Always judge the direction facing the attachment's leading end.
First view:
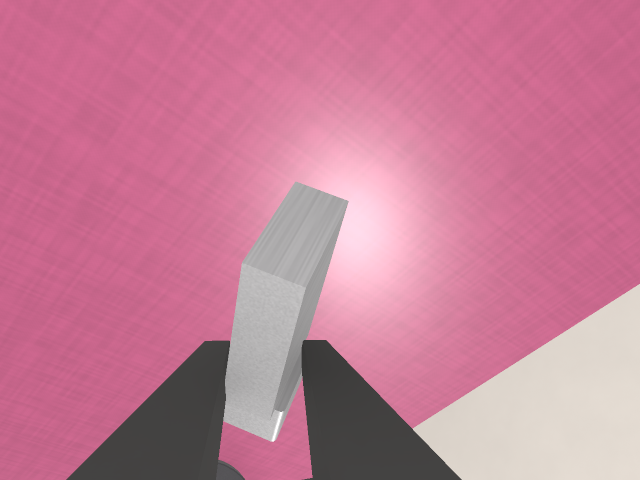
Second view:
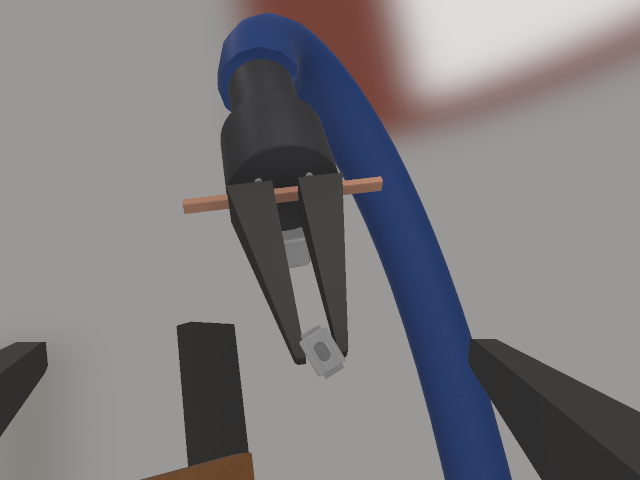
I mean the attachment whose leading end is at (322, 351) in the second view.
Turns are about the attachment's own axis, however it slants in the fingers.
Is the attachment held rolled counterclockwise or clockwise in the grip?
Counterclockwise

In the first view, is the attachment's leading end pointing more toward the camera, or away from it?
Away
